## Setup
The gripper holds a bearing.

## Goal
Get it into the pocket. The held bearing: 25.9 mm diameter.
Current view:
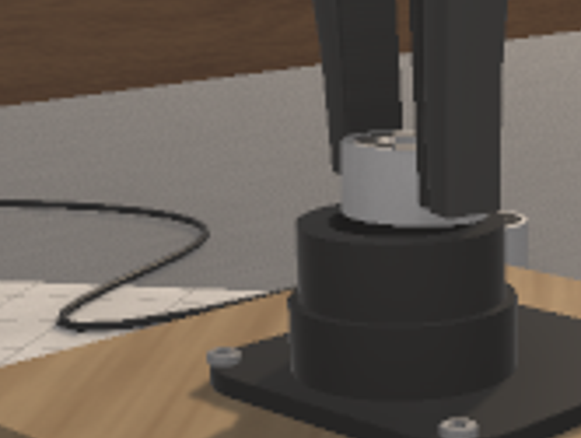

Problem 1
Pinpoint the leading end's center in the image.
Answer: [414, 212]
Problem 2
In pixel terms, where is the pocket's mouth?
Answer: [400, 219]
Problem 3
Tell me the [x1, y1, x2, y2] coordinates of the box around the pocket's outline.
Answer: [326, 204, 475, 237]
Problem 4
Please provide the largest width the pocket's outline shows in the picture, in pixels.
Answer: 149 px
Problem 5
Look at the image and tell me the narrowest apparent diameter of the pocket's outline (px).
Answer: 33 px
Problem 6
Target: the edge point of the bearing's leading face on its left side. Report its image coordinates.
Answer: [341, 210]
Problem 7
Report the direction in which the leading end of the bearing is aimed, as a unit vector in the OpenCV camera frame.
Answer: [-0.04, 0.95, 0.30]
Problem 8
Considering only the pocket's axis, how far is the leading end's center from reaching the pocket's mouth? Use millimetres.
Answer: 0.9 mm
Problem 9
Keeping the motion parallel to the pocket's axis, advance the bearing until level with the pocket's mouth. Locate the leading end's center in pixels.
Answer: [414, 217]
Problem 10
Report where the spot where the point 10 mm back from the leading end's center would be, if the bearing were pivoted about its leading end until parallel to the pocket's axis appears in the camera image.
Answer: [413, 156]
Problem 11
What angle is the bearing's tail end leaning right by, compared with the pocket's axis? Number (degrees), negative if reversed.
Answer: 2
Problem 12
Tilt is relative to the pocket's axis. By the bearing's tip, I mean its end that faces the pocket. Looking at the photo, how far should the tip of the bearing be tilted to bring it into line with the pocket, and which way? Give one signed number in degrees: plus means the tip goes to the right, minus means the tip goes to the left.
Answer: 2°
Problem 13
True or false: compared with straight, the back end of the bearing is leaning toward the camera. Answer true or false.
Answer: false
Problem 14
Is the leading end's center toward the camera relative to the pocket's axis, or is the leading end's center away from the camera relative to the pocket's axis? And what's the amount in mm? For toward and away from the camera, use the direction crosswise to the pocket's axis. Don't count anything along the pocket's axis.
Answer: Hard to tell from this view: somewhere between 6.0 mm toward and 6.0 mm away. A closer look or another angle would help.
